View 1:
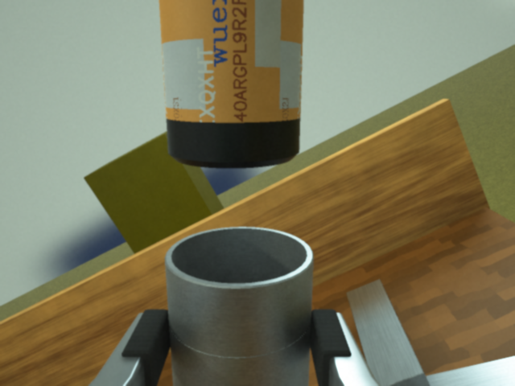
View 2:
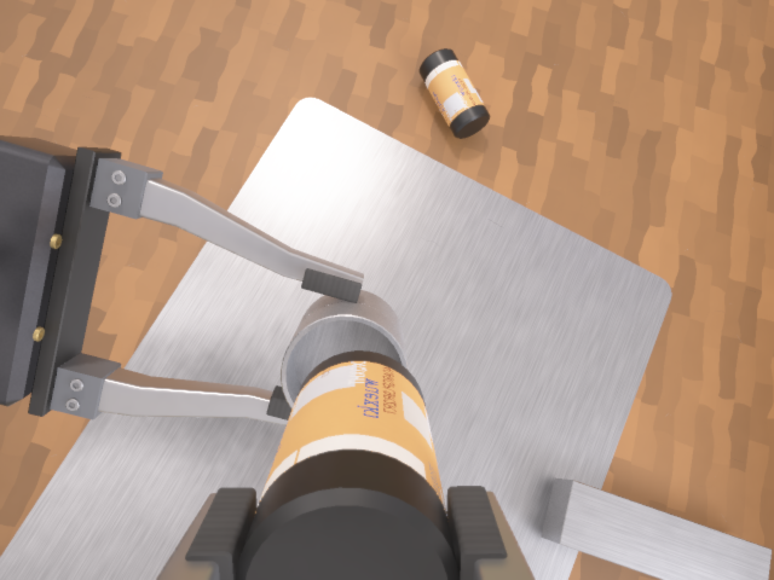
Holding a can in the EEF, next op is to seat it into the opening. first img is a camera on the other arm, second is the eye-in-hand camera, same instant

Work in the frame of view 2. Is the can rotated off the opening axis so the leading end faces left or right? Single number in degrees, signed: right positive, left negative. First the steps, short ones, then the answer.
Leading end at [360, 410]
50 mm back along its center line: [353, 501]
If it were straight, that would be at [354, 501]
The difference has a component of 0.3 px left
At about 4.58 px/mm, that's 0.3 / 4.58 = 0.1 mm
Its back end leans asin(0.1 / 50) = 0° that way
Answer: 0

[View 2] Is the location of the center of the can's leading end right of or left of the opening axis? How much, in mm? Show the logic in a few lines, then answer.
Leading end at [360, 410], opening at [344, 377]
Gap along the axis ≈ 27.9 mm
Pushed straight in, it lands at [362, 377]
Its miss has a component of 18.0 px right
Scale that way ≈ 2.89 px/mm
Offset = 18.0 / 2.89 = 6.2 mm
Answer: right, 6.2 mm

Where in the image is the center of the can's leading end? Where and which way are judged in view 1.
[234, 157]

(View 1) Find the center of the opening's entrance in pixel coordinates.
[239, 251]

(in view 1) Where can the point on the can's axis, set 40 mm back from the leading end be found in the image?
[232, 12]

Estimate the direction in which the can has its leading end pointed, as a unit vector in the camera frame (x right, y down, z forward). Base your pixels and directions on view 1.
[0.00, 0.97, 0.26]

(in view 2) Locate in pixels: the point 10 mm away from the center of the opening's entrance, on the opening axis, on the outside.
[343, 387]

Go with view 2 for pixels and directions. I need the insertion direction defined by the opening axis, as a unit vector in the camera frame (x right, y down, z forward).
[-0.02, -0.20, 0.98]

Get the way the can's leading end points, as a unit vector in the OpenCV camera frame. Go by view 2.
[-0.01, -0.20, 0.98]

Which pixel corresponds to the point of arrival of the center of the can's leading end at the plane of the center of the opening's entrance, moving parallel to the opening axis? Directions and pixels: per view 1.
[235, 243]
